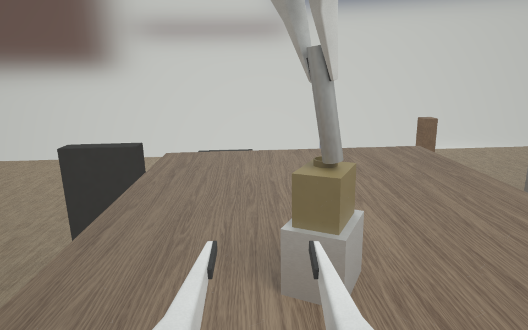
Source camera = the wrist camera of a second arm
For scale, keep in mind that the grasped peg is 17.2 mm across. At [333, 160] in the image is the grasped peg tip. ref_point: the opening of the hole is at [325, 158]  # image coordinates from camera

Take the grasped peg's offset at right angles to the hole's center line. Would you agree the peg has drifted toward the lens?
Yes
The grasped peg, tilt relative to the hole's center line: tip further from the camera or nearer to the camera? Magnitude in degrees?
Further, 4°
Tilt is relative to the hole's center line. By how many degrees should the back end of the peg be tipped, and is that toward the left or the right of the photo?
9°, toward the right.
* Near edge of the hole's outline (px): [325, 161]
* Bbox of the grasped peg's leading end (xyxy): [322, 157, 343, 164]
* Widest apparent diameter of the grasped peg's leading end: 21 px
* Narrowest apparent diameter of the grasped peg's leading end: 6 px
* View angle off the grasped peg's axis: 73°
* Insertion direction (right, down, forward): [0.02, 0.97, 0.25]
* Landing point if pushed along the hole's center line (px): [332, 162]
